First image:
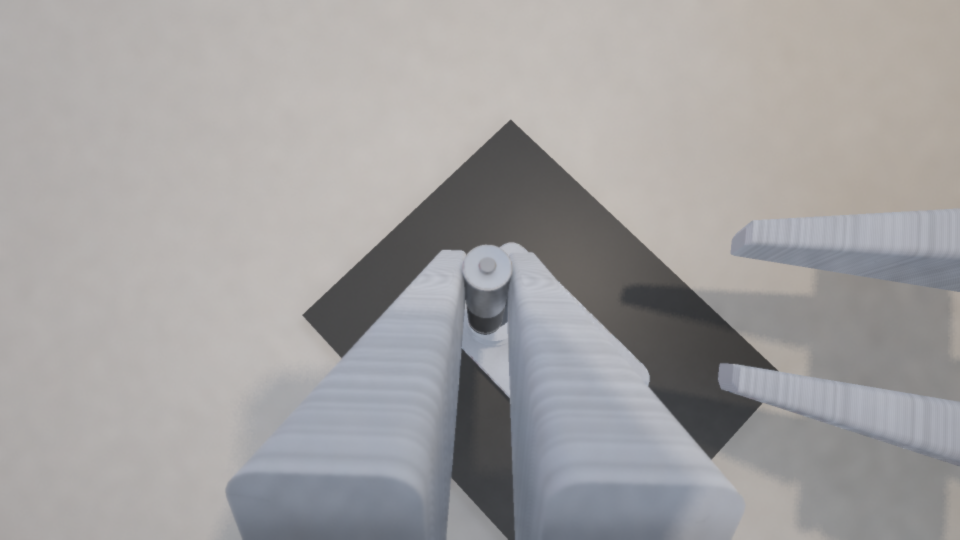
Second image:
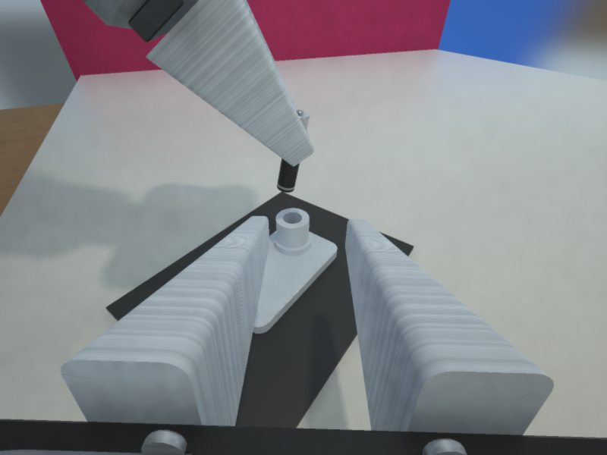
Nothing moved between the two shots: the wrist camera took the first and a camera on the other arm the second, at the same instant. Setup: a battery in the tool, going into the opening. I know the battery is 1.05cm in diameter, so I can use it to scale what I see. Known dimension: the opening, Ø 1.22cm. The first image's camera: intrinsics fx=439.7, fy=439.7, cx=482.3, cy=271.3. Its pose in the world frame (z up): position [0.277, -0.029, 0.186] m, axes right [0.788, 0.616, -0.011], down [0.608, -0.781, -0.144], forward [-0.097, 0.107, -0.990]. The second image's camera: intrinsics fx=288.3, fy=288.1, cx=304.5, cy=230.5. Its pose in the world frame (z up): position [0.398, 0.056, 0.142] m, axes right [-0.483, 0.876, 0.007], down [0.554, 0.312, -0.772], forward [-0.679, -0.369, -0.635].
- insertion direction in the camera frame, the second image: [-0.01, 0.77, 0.64]
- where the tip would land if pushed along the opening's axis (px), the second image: (286, 215)
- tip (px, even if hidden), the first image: (485, 317)
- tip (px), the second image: (285, 188)

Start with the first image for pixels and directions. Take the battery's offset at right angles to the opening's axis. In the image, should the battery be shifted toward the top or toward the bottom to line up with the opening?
Toward the top

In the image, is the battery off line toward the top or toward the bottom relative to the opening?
Toward the bottom

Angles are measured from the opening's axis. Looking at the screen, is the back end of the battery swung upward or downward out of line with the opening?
upward

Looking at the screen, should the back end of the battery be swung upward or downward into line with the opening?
downward
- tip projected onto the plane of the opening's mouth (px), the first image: (485, 320)
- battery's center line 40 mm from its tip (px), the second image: (298, 121)
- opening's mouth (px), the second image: (292, 217)
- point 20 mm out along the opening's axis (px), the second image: (291, 190)
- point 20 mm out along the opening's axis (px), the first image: (495, 306)
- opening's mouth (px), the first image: (494, 310)
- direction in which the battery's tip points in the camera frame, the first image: [-0.01, 0.34, 0.94]
